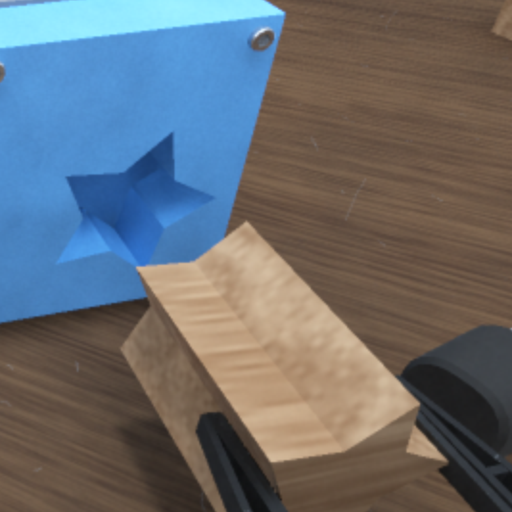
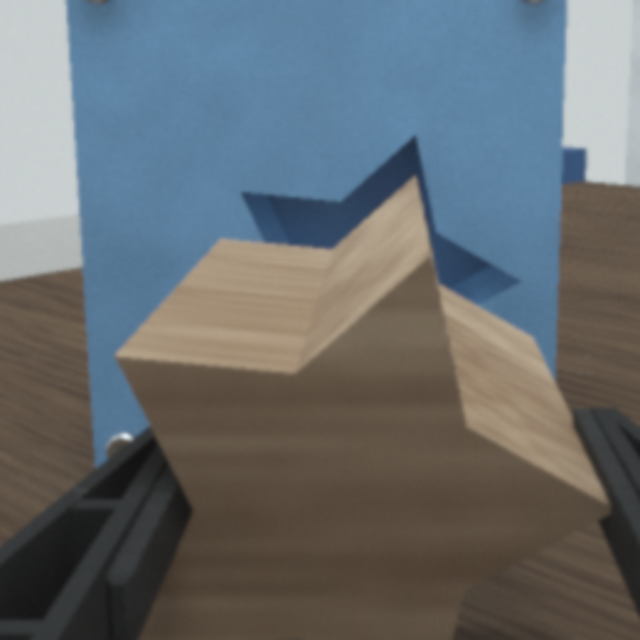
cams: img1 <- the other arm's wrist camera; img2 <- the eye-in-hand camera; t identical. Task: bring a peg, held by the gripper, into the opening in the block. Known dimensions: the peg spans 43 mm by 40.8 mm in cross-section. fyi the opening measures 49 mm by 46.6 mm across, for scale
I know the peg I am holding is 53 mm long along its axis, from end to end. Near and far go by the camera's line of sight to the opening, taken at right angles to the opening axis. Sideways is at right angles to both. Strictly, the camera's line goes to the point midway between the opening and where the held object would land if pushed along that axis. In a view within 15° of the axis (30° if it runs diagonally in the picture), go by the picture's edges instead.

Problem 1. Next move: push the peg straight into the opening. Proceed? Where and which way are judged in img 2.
Yes. It's lined up and straight, so push it straight in.

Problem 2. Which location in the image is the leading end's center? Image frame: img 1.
[199, 297]

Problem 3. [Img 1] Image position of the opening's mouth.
[131, 210]

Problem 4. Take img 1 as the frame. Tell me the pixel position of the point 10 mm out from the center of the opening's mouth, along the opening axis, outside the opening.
[147, 232]

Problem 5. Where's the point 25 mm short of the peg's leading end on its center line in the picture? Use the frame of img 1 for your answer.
[258, 374]

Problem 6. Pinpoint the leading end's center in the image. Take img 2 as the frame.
[362, 337]

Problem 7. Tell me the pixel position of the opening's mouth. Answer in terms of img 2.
[367, 281]

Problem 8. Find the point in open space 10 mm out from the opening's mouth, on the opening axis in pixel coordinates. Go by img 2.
[366, 295]

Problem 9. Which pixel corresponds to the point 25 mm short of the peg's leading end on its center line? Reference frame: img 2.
[355, 400]

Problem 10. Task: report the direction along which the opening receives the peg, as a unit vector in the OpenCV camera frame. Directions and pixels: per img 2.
[0.00, -0.21, 0.98]

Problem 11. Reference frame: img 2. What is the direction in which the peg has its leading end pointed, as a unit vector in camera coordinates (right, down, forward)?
[0.00, -0.21, 0.98]

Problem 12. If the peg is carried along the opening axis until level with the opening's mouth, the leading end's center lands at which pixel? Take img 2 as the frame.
[368, 277]

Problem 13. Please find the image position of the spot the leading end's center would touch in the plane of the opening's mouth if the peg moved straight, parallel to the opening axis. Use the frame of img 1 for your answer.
[132, 208]
